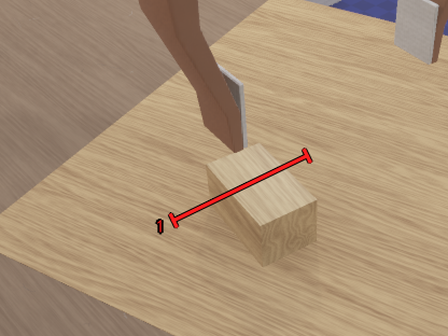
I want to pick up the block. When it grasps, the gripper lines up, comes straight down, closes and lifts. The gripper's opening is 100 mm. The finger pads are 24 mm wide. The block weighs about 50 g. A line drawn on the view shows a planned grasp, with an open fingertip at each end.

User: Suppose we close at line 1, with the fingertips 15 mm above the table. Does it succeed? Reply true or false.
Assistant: true
